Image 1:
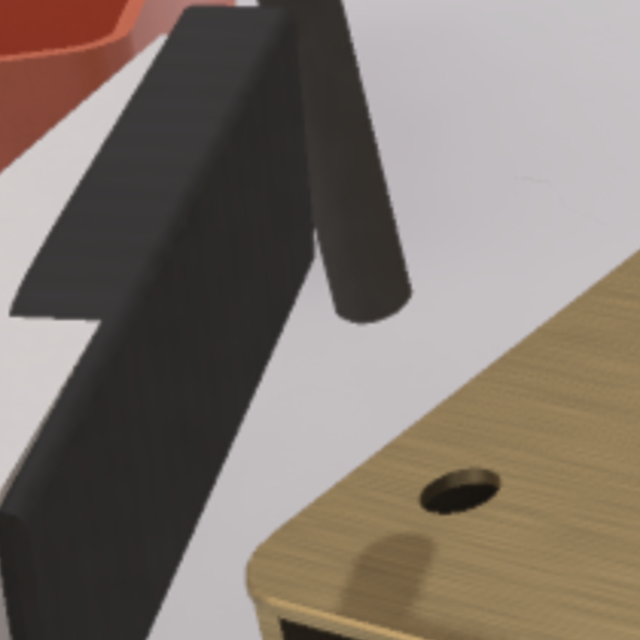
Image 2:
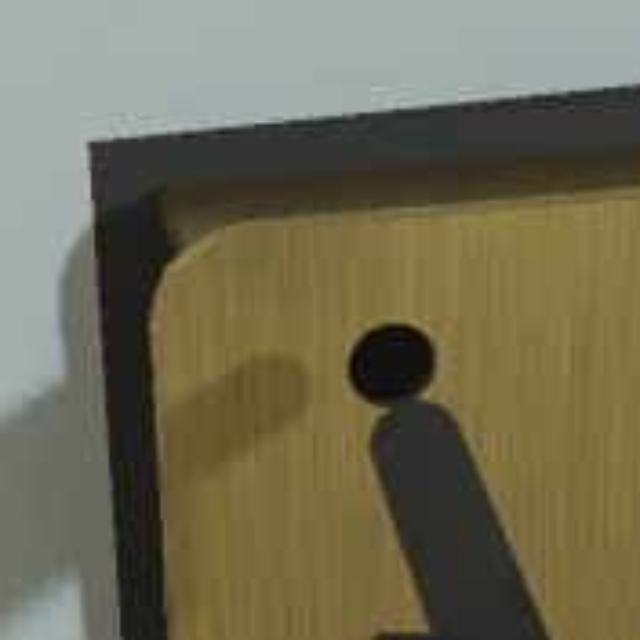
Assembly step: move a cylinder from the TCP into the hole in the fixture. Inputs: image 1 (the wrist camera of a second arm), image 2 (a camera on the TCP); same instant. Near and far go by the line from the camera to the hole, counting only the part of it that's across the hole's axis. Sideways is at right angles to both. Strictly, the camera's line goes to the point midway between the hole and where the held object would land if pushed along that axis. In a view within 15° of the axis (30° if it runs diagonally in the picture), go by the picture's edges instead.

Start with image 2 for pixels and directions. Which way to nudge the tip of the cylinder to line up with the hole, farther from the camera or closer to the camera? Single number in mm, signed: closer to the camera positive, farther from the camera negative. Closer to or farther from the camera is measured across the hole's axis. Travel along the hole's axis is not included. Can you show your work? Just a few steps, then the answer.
Image 2: tip at [414, 439], hole at [392, 365]
Image 1: tip at [375, 306], hole at [460, 491]
Let g be the gap along the axis, d the offset away from image 2's camera, and s the offset to the right in image 2
s ≈ -1.5 mm
In image 2 it looks 6.0 mm out along the axis: 0.45 g + 0.89 d + 0.01 s = 6.0
In image 1 it looks 18.8 mm out along the axis: 0.87 g - 0.16 d + 0.46 s = 18.8
Solving: g = 21.6 mm, d = -4.2 mm
Answer: -4.2
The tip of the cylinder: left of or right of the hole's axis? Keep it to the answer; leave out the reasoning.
Left
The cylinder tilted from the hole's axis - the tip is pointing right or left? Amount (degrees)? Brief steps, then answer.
Tip at [414, 439]
30 mm back along its center line: [488, 633]
If it were straight, that would be at [515, 620]
The difference has a component of 30.4 px left
At about 14.6 px/mm, that's 30.4 / 14.6 = 2.1 mm
Its tail end leans asin(2.1 / 30) = 4° that way, so its tip points right
Answer: Right, 4 degrees
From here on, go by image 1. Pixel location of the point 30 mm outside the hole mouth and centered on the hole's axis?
[403, 216]
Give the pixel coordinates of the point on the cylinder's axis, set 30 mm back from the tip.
[306, 27]
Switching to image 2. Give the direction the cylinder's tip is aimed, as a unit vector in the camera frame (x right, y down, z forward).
[-0.19, -0.42, 0.89]
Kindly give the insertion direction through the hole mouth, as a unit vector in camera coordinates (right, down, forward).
[-0.25, -0.39, 0.89]
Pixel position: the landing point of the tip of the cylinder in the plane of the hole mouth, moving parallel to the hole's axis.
[357, 338]
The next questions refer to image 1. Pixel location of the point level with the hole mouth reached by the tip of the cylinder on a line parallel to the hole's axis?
[416, 502]
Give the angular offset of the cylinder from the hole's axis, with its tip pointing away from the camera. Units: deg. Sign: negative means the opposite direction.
4
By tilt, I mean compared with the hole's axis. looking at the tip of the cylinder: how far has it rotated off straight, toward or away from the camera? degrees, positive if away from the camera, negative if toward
+4°
